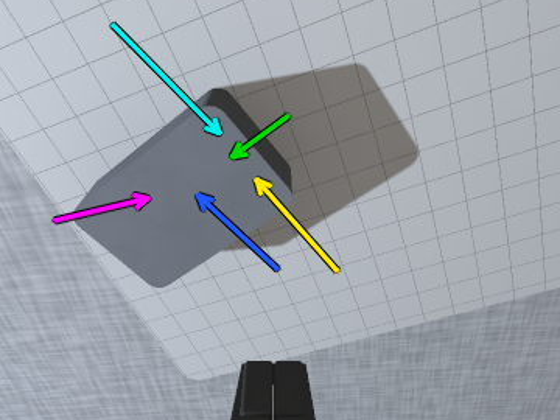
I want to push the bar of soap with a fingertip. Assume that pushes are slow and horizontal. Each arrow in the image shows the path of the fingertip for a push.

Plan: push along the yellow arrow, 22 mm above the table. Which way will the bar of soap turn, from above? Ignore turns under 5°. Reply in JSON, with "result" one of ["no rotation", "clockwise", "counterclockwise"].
{"result": "counterclockwise"}
